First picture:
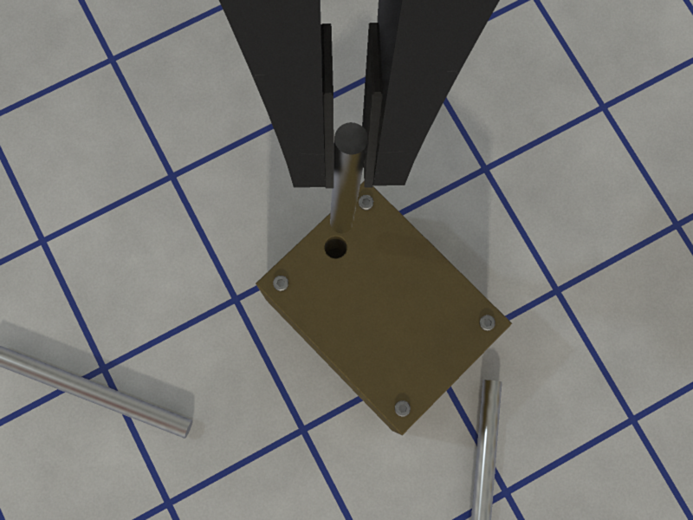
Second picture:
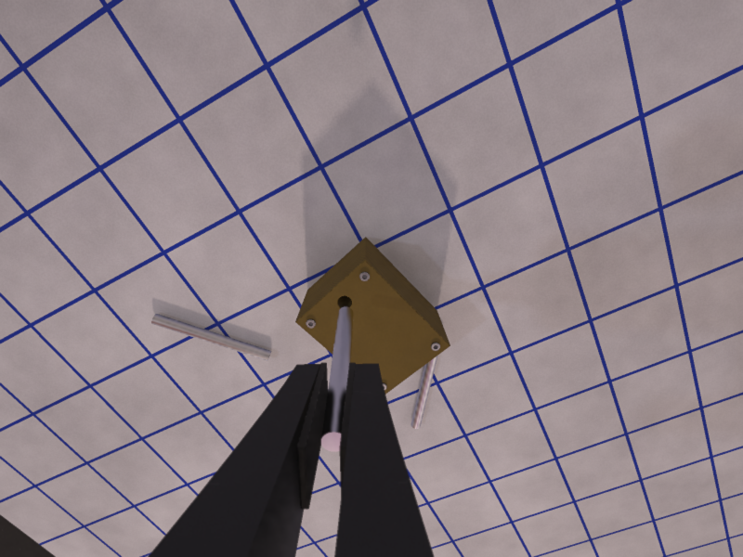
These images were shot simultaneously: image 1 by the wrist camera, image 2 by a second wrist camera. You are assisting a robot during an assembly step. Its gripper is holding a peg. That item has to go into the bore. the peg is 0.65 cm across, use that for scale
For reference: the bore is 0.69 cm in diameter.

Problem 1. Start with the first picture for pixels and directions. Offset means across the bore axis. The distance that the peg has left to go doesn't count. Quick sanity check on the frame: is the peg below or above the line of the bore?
Above
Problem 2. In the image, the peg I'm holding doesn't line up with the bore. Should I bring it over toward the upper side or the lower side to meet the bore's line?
lower
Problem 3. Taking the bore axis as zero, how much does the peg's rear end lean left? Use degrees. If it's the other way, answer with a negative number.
-1
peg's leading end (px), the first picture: (341, 222)
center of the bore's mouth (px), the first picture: (335, 247)
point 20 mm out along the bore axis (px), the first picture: (336, 233)
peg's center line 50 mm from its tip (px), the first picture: (347, 169)
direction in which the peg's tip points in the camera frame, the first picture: [-0.03, 0.18, 0.98]
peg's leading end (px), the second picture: (345, 313)
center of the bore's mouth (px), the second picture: (344, 302)
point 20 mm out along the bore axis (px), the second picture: (341, 322)
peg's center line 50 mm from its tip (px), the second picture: (338, 389)
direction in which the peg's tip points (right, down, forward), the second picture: [-0.02, -0.39, 0.92]
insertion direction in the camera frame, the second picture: [-0.01, -0.39, 0.92]
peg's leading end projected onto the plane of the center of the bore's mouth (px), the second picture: (348, 295)
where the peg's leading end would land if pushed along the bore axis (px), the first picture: (340, 235)
